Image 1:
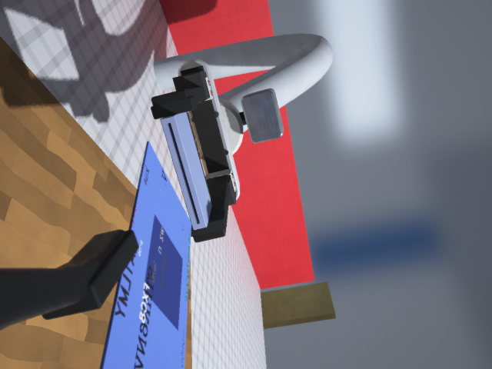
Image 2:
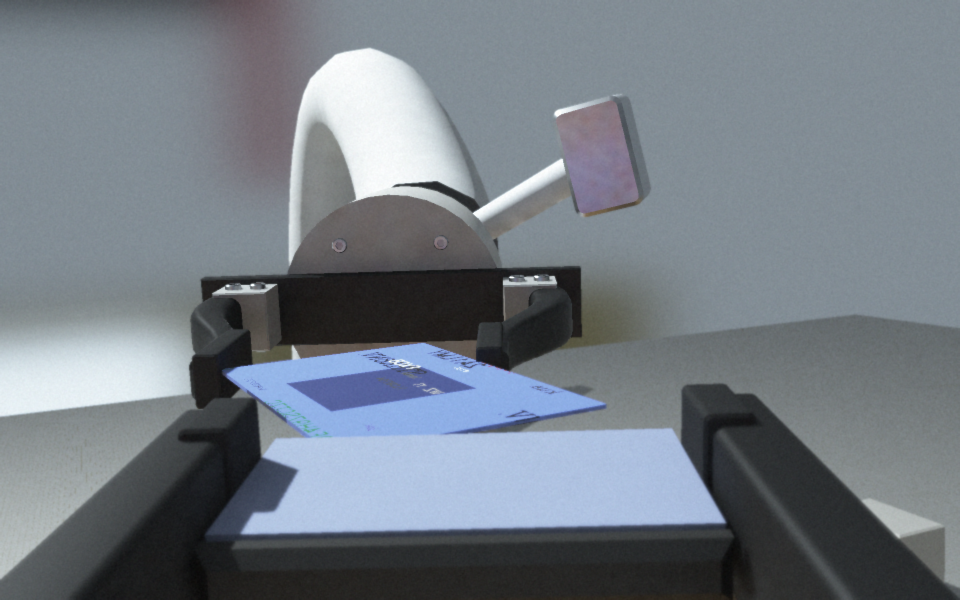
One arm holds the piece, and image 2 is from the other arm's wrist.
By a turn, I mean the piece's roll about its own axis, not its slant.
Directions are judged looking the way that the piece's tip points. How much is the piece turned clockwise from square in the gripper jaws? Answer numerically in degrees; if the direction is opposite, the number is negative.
1
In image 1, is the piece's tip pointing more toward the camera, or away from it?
Away
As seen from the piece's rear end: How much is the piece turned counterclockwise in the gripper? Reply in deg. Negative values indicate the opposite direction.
-1
